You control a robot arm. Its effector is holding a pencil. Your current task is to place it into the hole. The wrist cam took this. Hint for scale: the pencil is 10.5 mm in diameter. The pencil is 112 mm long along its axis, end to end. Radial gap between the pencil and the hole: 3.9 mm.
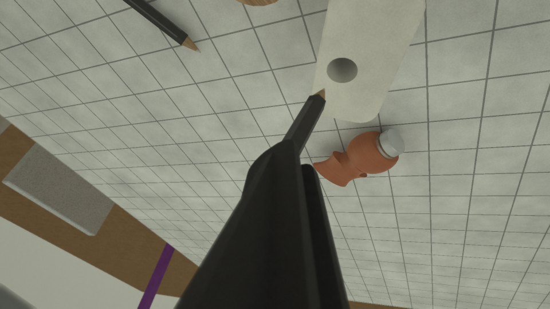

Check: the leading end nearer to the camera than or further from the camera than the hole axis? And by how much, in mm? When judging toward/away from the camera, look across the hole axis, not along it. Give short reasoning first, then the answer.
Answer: Leading end at (324, 89), hole at (341, 70)
Gap along the axis ≈ 19.5 mm
Pushed straight in, it lands at (328, 67)
Its miss has a component of 1.1 px nearer to the camera
Scale that way ≈ 1.4 px/mm
Offset = 1.1 / 1.4 = 0.8 mm
Answer: nearer, 0.8 mm
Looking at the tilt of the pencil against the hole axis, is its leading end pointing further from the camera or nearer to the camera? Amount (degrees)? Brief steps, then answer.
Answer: Leading end at (324, 89)
50 mm back along its center line: (295, 140)
If it were straight, that would be at (310, 158)
The difference has a component of 13.0 px nearer to the camera
At about 1.36 px/mm, that's 13.0 / 1.36 = 9.6 mm
Its back end leans asin(9.6 / 50) = 11° that way, so its leading end points further from the camera
Answer: further, 11°
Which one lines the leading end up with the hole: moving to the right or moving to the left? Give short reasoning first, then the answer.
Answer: Leading end at (324, 89), hole at (341, 70)
Gap along the axis ≈ 19.5 mm
Pushed straight in, it lands at (328, 67)
Its miss has a component of 13.9 px to the left
Scale that way ≈ 1.69 px/mm
Offset = 13.9 / 1.69 = 8.2 mm
Answer: right
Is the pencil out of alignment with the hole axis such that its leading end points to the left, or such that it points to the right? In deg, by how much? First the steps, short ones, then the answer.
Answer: Leading end at (324, 89)
50 mm back along its center line: (295, 140)
If it were straight, that would be at (310, 158)
The difference has a component of 17.3 px to the left
At about 2.18 px/mm, that's 17.3 / 2.18 = 7.9 mm
Its back end leans asin(7.9 / 50) = 9° that way, so its leading end points to the right
Answer: right, 9°
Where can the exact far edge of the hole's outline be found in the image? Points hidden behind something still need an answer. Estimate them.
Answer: (339, 82)
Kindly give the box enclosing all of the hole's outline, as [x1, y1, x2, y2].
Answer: [326, 57, 357, 82]
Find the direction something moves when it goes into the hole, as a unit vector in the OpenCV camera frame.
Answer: [0.22, -0.77, 0.60]
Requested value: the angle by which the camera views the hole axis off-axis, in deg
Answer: 37°
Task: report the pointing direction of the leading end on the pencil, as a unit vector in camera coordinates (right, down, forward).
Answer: [0.37, -0.60, 0.71]
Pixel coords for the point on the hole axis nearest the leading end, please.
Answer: (338, 92)
